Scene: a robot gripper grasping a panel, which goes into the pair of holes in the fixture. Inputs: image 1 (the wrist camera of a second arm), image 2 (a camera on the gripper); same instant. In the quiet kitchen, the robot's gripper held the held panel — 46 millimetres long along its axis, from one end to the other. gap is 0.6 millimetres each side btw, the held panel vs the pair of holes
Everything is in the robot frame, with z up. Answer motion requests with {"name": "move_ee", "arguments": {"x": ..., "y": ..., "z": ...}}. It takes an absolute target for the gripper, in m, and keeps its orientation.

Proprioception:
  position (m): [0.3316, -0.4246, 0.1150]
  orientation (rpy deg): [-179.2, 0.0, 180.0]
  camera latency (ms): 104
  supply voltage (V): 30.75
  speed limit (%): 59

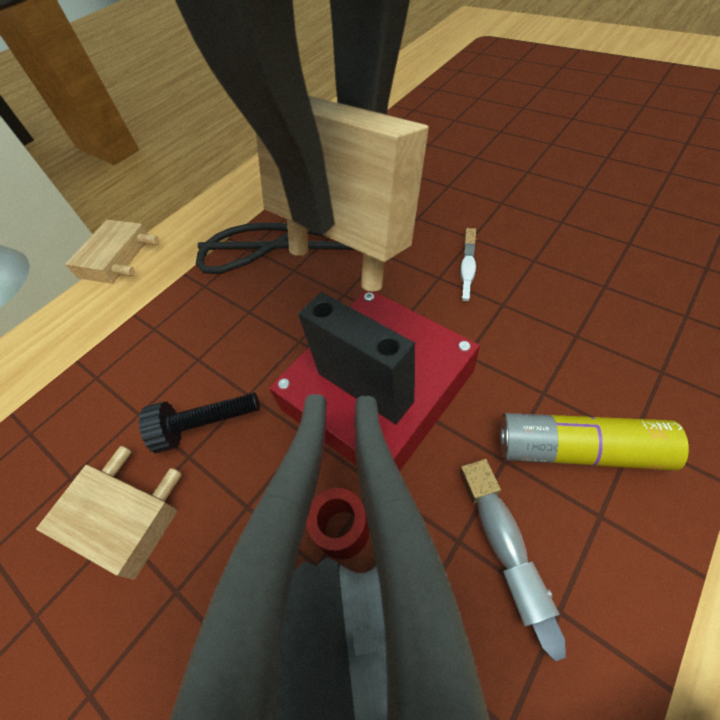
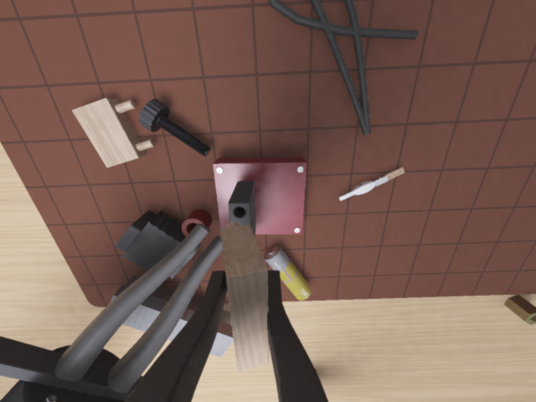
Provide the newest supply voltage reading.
30.75 V
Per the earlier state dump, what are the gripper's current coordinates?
[0.3316, -0.4246, 0.1150]
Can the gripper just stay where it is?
{"name": "move_ee", "arguments": {"x": 0.3316, "y": -0.4246, "z": 0.1150}}
